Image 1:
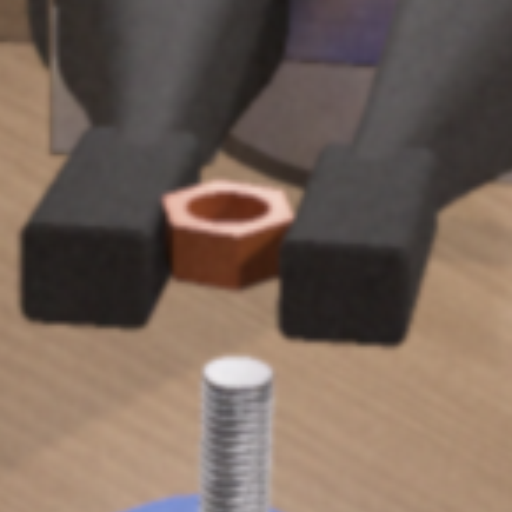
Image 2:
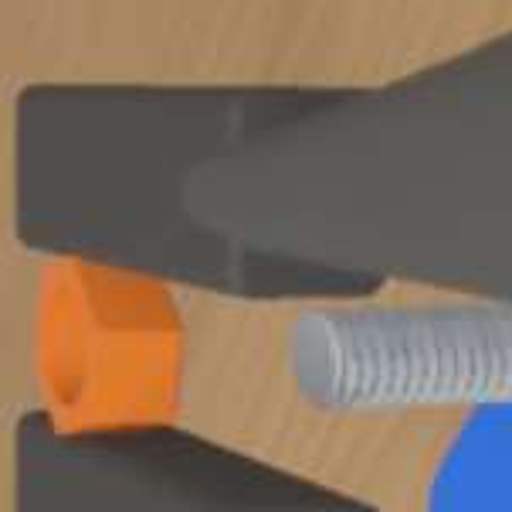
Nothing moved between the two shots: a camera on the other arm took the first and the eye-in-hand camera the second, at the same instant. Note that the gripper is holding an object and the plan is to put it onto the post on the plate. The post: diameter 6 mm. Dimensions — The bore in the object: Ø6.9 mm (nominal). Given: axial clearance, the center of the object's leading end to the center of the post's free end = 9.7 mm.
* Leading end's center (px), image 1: x=227, y=265
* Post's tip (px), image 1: x=238, y=372
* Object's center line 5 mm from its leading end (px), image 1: x=228, y=208
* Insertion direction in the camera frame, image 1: [-0.08, 0.89, 0.44]
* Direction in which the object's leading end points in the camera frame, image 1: [-0.06, 0.90, 0.43]
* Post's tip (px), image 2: x=312, y=358
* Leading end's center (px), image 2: x=148, y=345
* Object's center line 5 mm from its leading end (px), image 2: x=66, y=346
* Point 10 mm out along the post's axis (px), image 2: x=147, y=364
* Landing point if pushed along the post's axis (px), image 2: x=308, y=339
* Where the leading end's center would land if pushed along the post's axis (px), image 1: x=224, y=373

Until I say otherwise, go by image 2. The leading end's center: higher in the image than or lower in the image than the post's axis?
Higher

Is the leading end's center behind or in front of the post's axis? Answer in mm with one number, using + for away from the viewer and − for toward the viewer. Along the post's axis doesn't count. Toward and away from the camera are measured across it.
0
